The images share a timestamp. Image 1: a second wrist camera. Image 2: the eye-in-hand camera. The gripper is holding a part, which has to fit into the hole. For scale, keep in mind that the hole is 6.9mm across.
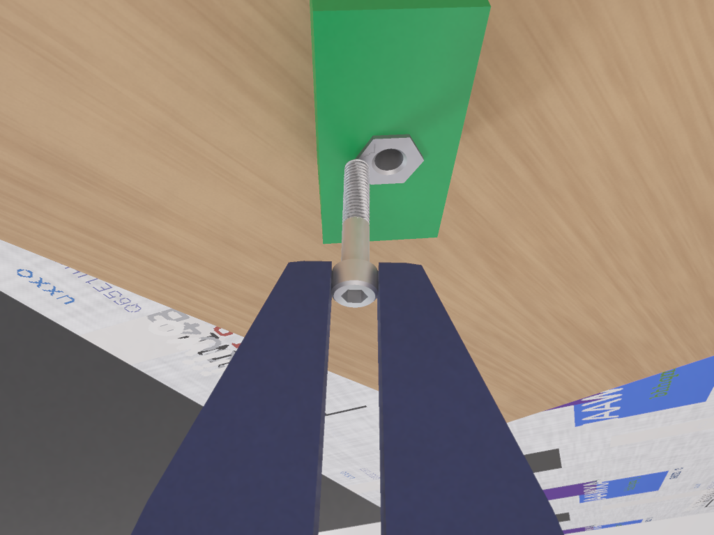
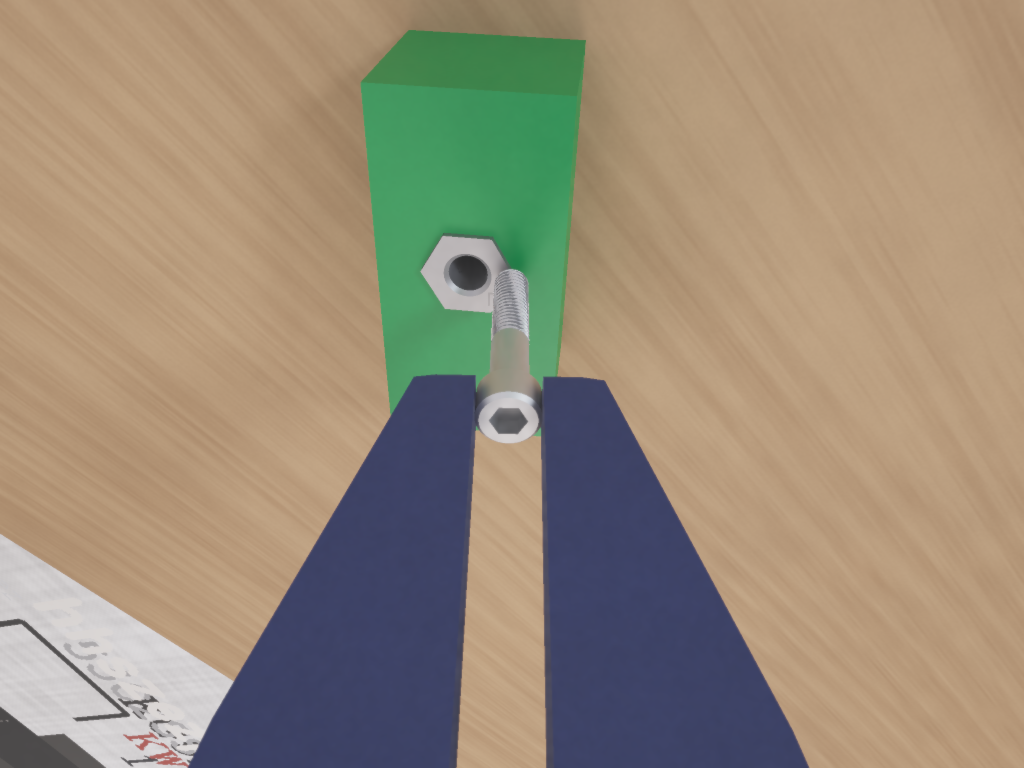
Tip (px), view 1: (357, 167)
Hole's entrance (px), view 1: (389, 162)
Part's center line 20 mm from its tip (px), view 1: (355, 233)
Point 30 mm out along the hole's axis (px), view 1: (408, 263)
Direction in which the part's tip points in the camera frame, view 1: [0.02, -0.81, 0.59]
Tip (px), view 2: (511, 283)
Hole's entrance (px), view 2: (467, 275)
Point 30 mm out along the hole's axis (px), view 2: (433, 378)
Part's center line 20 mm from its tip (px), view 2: (509, 351)
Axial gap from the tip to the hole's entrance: 1.4 mm
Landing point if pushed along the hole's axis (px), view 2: (512, 279)
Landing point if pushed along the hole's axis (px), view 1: (356, 163)
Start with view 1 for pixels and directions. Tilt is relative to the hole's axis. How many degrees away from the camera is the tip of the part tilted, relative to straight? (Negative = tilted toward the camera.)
2°
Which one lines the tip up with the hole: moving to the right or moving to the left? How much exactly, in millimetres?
7.7 mm right
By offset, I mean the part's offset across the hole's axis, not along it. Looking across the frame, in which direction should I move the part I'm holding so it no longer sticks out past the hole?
To the right.
